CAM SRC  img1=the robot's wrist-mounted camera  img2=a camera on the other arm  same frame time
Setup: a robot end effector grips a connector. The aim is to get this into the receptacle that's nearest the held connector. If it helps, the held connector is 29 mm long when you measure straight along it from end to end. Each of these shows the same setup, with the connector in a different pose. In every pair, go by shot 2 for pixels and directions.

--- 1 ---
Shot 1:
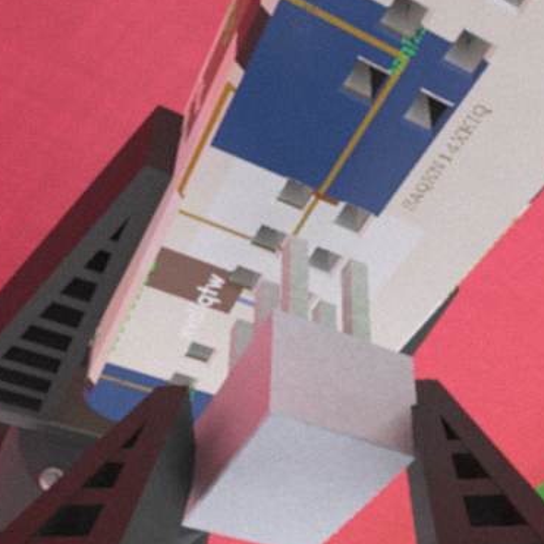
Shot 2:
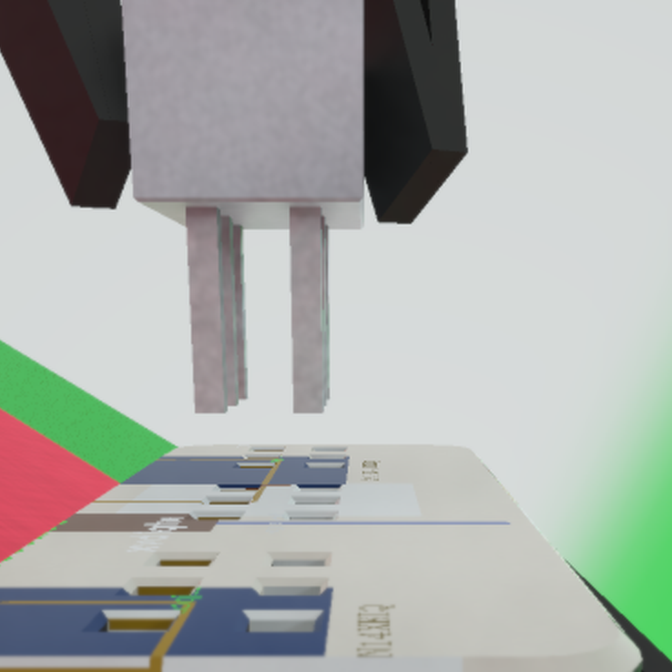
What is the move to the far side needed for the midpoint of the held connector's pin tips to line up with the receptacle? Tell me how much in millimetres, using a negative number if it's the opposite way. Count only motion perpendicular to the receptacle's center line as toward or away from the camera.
0

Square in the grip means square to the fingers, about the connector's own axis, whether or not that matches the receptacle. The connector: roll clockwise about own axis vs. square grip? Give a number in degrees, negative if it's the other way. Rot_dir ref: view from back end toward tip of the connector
30

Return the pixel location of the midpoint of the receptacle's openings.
(270, 500)

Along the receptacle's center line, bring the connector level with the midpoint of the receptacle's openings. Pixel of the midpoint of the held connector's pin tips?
(271, 500)

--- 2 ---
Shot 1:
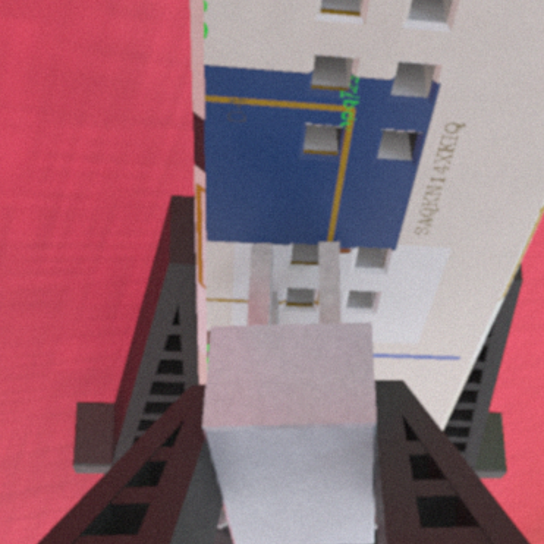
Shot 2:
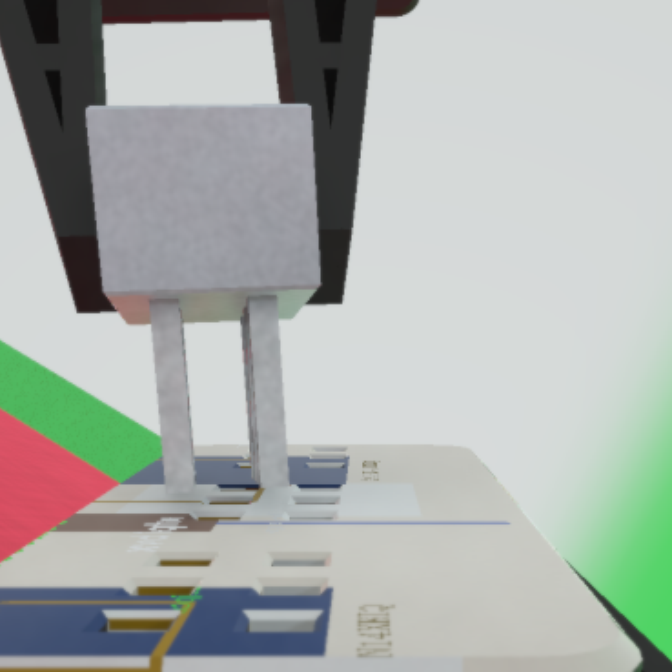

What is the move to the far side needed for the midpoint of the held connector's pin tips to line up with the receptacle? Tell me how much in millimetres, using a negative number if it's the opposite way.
-2

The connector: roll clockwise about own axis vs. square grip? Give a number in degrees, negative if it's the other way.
0

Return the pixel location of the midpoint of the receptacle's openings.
(270, 500)

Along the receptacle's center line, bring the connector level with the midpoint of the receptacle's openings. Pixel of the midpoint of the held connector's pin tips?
(226, 497)

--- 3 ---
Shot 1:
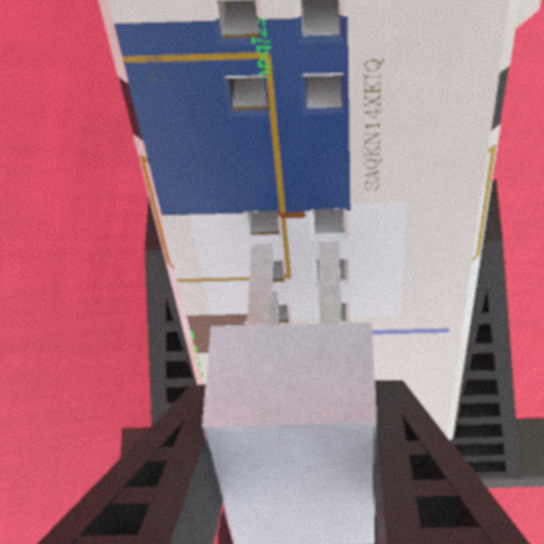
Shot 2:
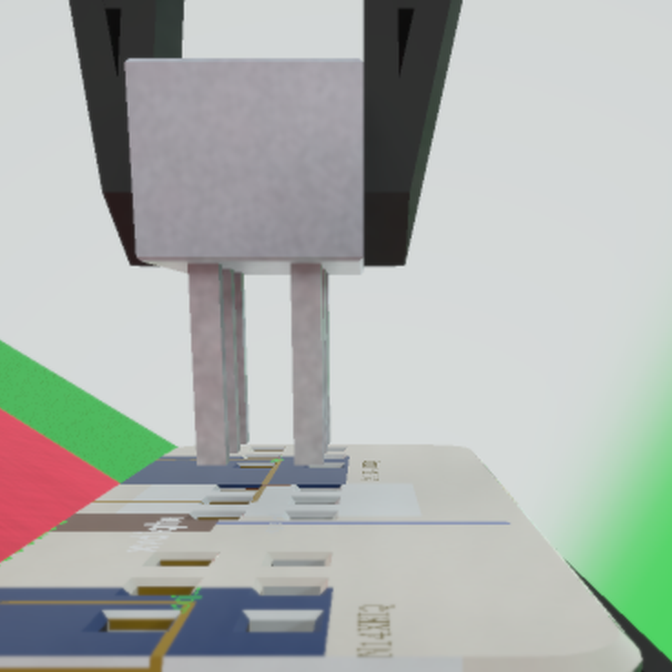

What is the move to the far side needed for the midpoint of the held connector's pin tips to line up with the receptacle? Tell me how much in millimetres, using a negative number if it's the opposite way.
0

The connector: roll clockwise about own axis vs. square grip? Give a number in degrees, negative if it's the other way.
0

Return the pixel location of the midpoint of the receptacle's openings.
(270, 500)

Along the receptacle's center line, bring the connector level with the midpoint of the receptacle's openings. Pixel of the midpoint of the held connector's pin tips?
(270, 500)

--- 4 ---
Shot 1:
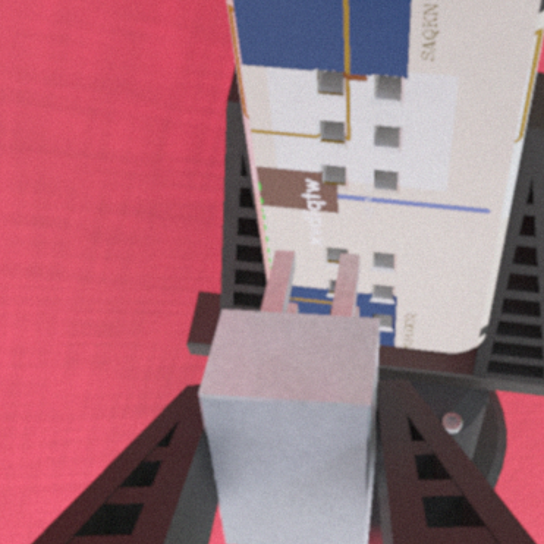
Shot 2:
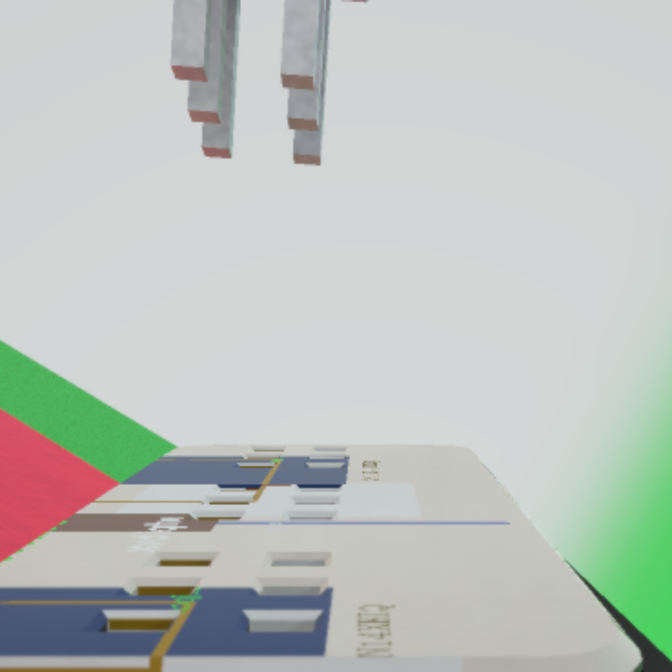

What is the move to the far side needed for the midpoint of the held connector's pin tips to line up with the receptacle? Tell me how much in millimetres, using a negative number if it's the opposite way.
2

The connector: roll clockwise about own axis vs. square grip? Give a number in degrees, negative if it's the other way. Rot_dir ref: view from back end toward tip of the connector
1

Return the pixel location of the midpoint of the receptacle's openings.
(270, 500)

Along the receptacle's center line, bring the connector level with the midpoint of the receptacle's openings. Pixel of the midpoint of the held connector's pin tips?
(264, 503)

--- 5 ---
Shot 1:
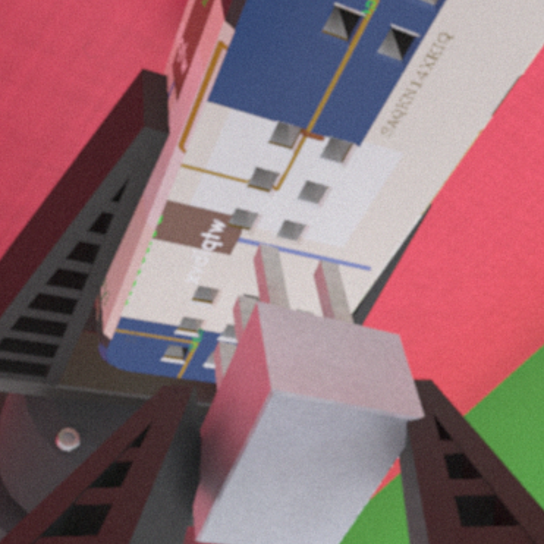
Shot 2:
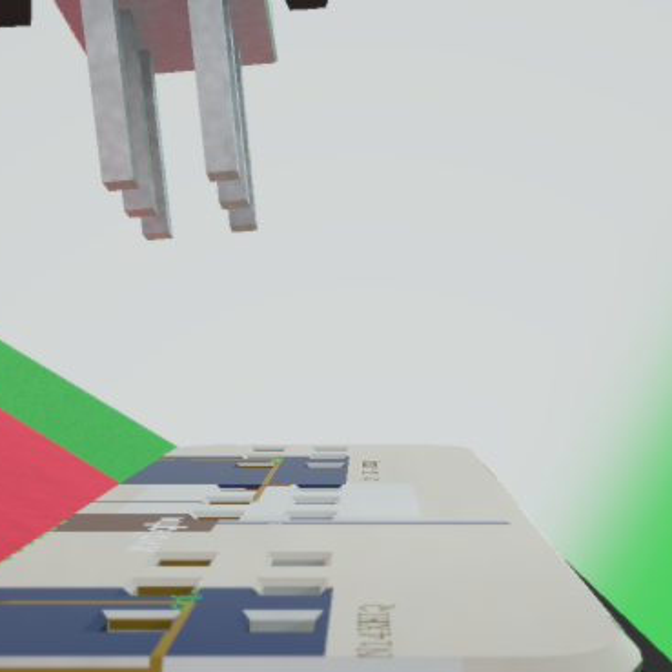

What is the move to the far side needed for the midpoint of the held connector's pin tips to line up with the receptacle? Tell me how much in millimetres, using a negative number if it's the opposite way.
-1

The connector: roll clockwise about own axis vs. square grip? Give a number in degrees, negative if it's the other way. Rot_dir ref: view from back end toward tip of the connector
25

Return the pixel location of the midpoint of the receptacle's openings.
(270, 500)

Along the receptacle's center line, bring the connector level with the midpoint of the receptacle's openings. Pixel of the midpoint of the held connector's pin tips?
(201, 499)

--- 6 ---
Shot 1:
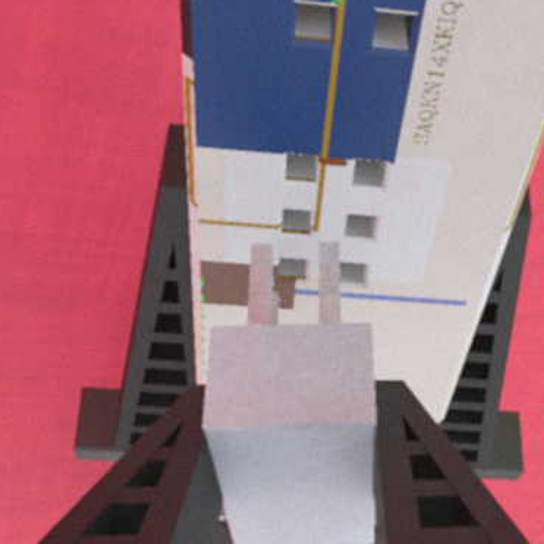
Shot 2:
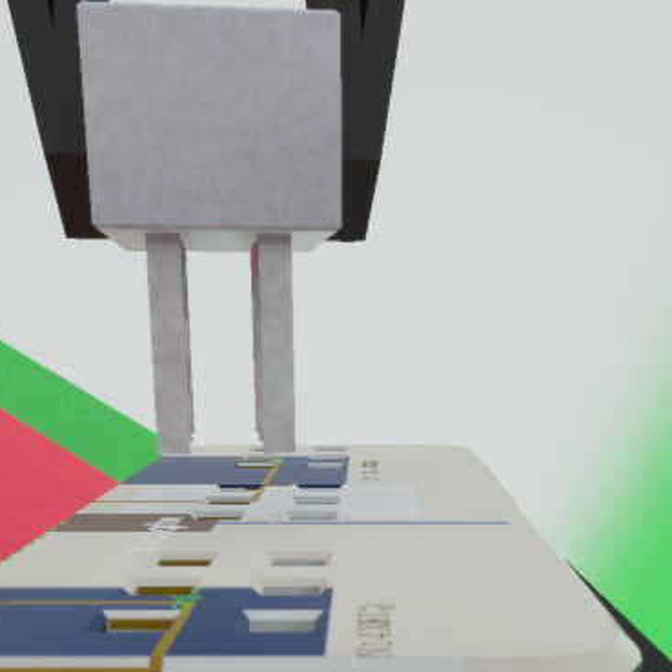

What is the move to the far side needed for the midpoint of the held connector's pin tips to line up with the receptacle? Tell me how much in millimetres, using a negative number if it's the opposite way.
6

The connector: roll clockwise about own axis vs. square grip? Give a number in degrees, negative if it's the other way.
0

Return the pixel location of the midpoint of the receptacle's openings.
(270, 500)

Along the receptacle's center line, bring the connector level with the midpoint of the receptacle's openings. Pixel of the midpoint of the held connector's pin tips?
(228, 512)
